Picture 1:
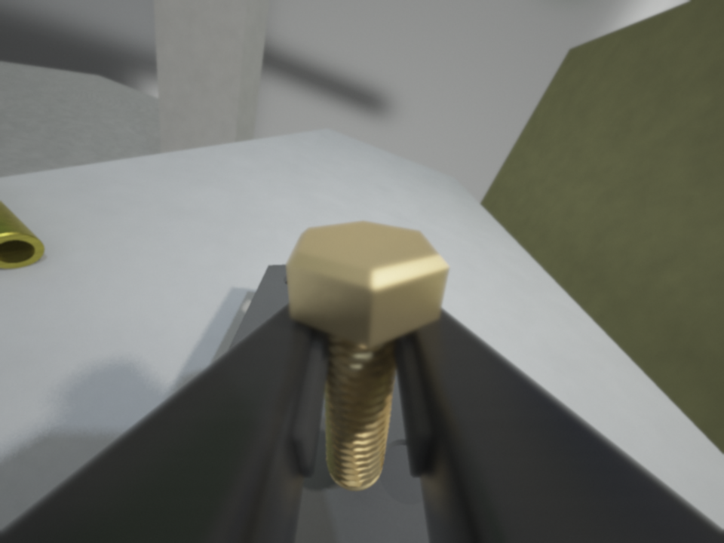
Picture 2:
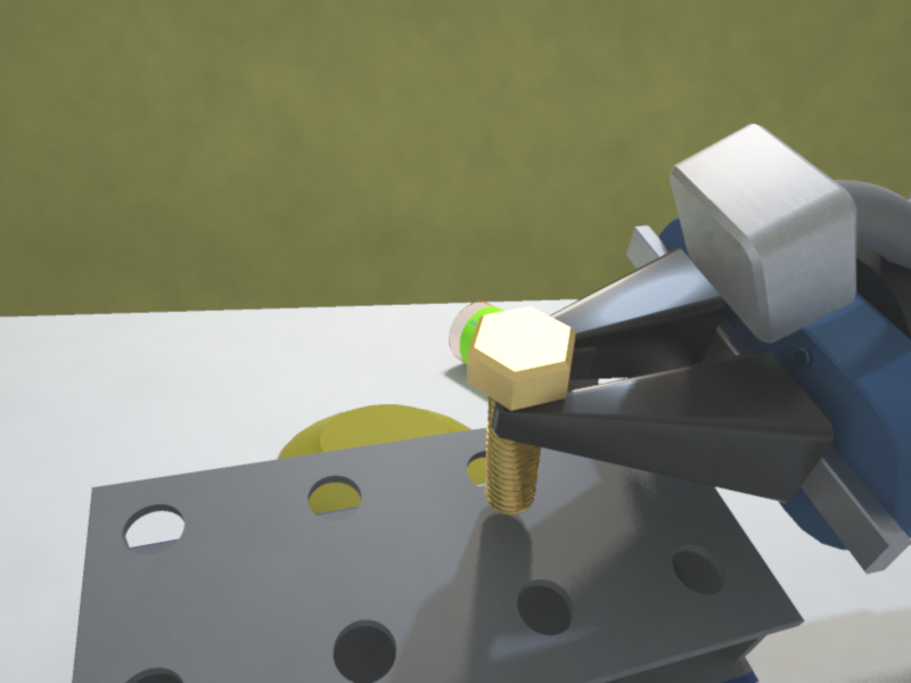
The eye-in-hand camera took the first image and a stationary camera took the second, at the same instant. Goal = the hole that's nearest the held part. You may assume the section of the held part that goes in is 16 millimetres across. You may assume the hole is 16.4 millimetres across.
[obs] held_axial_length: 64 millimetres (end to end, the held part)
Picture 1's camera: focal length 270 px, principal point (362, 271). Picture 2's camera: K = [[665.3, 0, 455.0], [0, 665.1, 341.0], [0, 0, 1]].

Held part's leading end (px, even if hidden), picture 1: (355, 459)
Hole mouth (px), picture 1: (406, 469)
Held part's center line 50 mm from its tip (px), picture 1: (363, 307)
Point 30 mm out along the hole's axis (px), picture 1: (415, 411)
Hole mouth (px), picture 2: (491, 470)
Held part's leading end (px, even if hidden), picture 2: (509, 494)
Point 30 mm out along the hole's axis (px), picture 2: (507, 410)
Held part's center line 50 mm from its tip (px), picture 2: (519, 377)
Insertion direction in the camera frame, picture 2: [-0.13, 0.73, 0.67]
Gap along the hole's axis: 7.4 mm
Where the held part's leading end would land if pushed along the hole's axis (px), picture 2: (505, 507)
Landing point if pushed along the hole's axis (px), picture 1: (356, 471)

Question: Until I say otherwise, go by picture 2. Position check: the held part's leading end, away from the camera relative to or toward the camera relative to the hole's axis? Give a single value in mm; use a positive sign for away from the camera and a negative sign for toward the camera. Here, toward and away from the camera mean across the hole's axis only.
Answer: -12.4

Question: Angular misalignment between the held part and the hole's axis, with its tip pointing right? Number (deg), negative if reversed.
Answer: +8

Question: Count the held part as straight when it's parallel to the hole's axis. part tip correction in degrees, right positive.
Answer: -8

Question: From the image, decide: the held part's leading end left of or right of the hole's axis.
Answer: Right

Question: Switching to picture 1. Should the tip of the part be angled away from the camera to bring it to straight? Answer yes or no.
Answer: yes
